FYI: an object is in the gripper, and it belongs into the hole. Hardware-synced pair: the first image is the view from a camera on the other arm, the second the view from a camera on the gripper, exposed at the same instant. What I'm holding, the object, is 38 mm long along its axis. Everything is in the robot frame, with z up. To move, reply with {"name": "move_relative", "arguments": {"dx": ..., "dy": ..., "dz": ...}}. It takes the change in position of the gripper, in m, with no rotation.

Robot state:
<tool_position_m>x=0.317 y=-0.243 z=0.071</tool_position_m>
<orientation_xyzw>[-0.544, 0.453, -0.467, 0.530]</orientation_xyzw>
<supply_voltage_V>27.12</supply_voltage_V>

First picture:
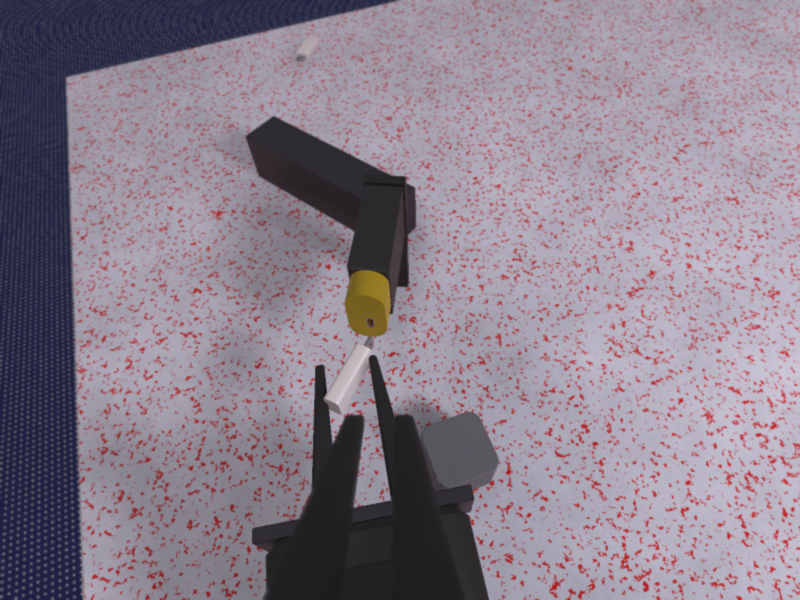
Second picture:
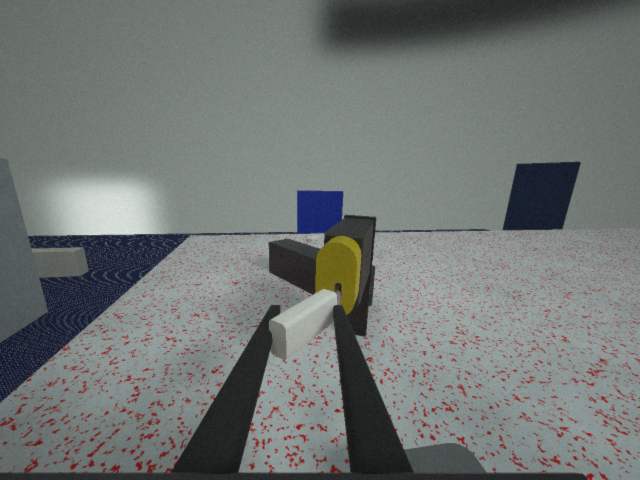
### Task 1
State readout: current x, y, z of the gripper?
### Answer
x=0.317 y=-0.243 z=0.071
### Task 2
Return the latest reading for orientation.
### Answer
[-0.544, 0.453, -0.467, 0.530]
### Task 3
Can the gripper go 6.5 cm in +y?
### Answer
{"name": "move_relative", "arguments": {"dx": 0.000, "dy": 0.065, "dz": 0.000}}
